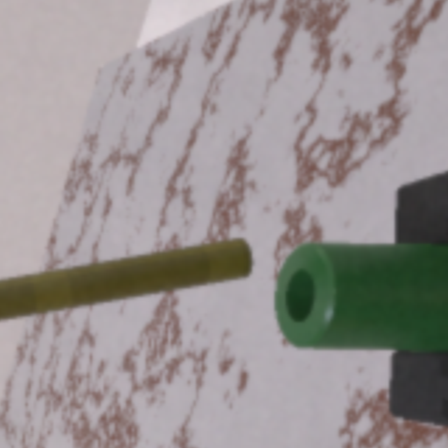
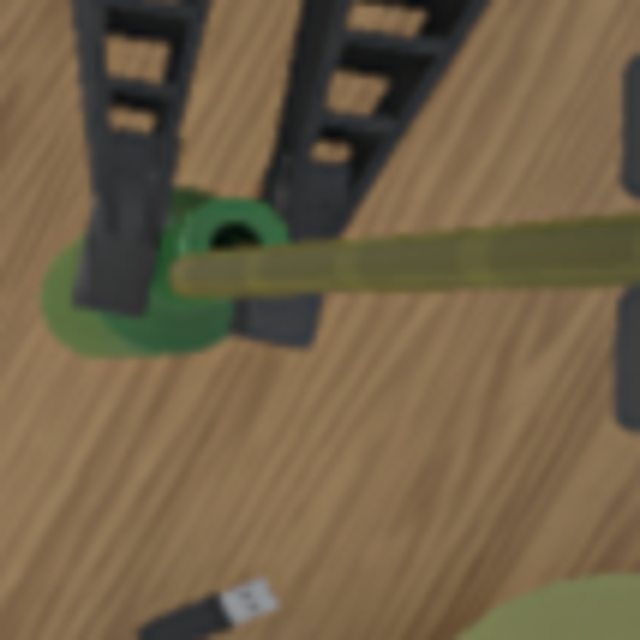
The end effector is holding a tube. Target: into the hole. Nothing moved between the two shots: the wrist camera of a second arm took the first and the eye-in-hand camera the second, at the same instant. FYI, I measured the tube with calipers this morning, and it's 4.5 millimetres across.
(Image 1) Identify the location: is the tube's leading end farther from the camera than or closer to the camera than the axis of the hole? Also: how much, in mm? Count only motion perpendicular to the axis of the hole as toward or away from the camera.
Farther, 4.6 mm
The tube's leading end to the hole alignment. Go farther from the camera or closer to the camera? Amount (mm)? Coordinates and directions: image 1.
Closer, 4.6 mm
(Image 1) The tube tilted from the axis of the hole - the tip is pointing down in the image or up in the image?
Up
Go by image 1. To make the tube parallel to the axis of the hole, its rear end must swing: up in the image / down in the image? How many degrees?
Up, 11°
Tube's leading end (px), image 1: (242,257)
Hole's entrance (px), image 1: (299,295)
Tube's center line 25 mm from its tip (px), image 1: (17,297)
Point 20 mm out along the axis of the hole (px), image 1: (108,292)
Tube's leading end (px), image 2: (191,275)
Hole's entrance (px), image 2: (235,246)
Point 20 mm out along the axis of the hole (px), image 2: (276,230)
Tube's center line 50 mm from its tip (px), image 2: (435,261)
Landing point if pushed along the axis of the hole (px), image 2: (185,277)
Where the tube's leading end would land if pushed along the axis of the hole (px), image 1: (279,258)
